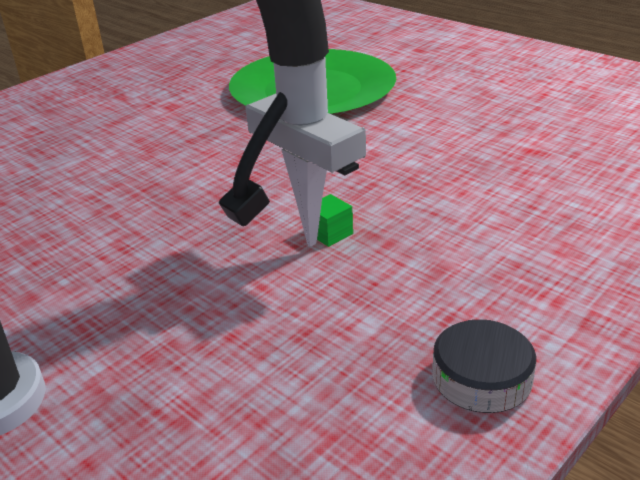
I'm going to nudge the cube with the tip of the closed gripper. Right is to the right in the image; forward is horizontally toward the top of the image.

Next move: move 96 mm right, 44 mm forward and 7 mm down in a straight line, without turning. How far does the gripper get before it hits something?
About 12 mm
